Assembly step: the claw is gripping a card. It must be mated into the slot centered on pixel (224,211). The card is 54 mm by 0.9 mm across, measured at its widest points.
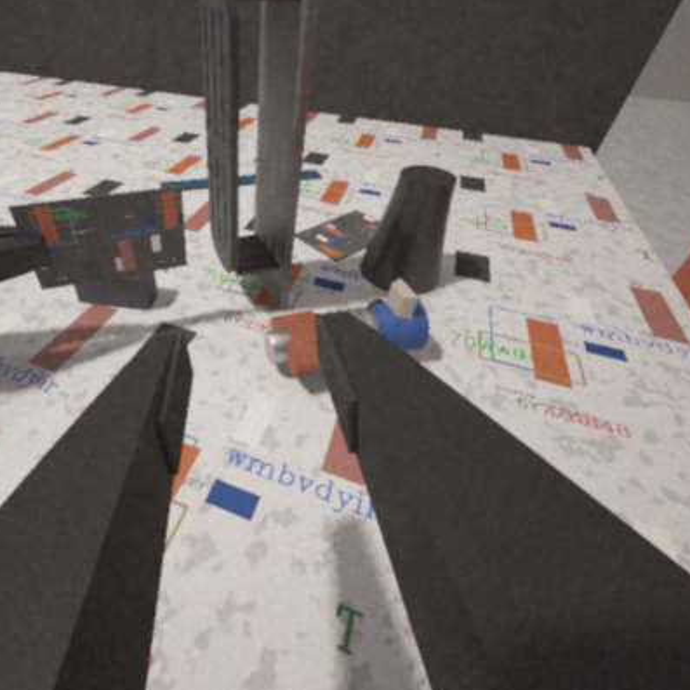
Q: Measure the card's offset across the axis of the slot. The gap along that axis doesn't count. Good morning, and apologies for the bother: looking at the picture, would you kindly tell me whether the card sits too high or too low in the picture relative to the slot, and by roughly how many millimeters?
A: Too low, by 6.4 mm
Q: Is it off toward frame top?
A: No
